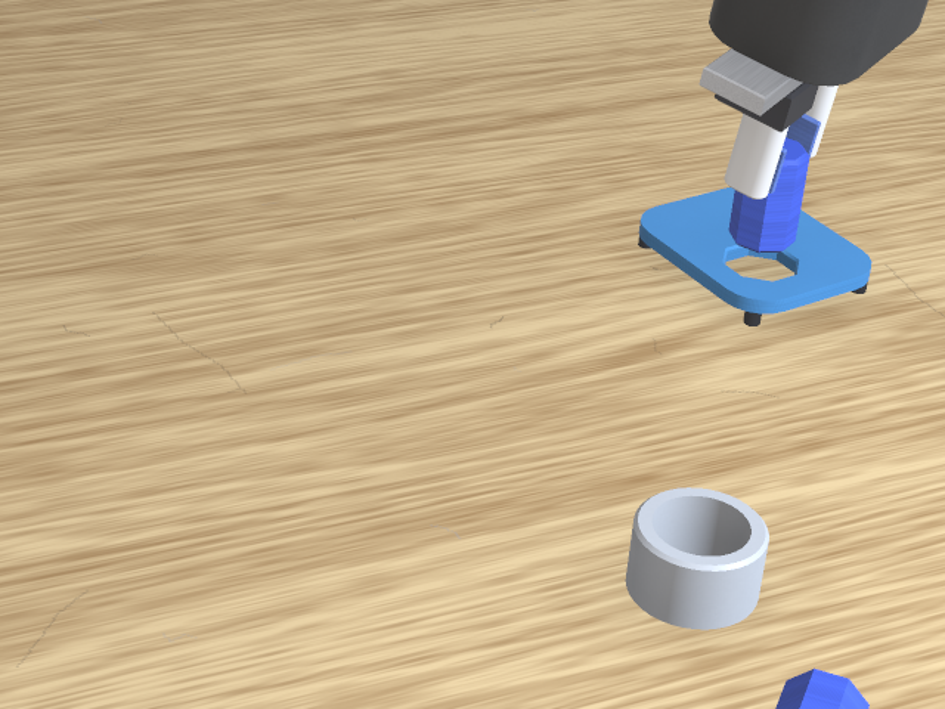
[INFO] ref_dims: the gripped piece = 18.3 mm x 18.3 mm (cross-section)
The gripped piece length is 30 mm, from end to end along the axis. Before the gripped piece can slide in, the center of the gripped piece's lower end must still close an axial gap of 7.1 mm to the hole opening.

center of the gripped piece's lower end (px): (761, 239)
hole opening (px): (760, 261)
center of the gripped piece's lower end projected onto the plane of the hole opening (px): (757, 260)
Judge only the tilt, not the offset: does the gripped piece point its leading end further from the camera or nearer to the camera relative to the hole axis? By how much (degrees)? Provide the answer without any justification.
0.0°
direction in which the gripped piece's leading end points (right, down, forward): [-0.07, 0.84, 0.53]
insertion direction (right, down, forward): [-0.07, 0.84, 0.53]
